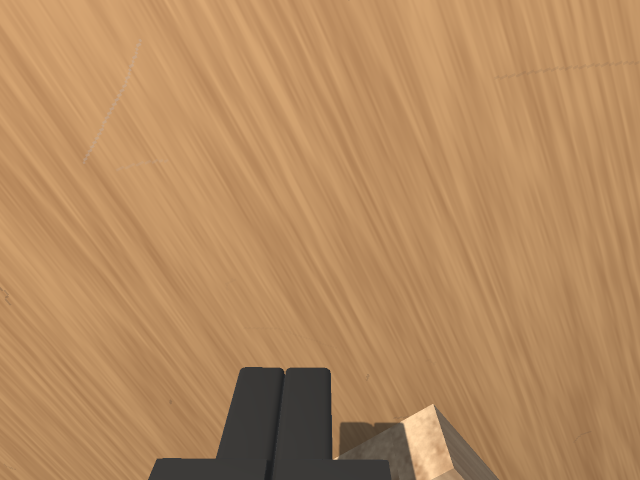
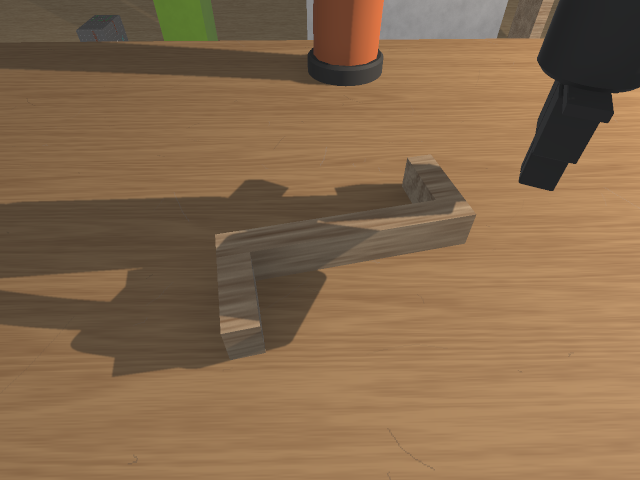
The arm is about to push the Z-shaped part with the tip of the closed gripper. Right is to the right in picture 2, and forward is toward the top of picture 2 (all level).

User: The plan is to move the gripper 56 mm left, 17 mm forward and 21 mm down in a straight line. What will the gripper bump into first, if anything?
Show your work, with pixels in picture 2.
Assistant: Path of the gripper's tip: (536, 178) to (442, 186)
Height above the table: 31 mm to 10 mm
After 49 mm, a finger hits the Z-shaped part at (447, 176).
Answer: The Z-shaped part
